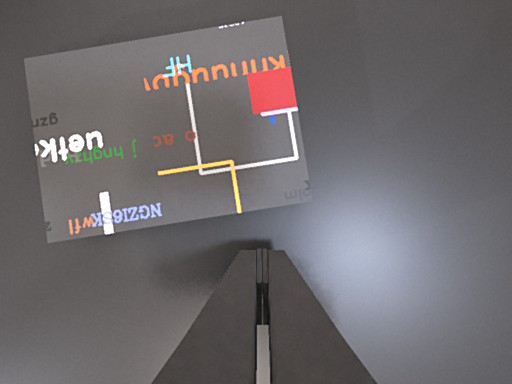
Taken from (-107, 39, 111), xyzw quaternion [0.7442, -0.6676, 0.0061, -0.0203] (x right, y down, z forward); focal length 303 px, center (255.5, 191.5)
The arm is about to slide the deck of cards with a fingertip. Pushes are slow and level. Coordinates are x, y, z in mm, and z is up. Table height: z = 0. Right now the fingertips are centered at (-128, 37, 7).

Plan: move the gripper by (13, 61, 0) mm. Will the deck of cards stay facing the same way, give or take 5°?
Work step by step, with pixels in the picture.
The push goes from (262, 268) to (89, 211).
In the picture, it goes mostly left.
The center of mass is at (173, 134).
The push's line passes below the center of mass.
Pushing left, below the center of mass, turns it clockwise.
Answer: No
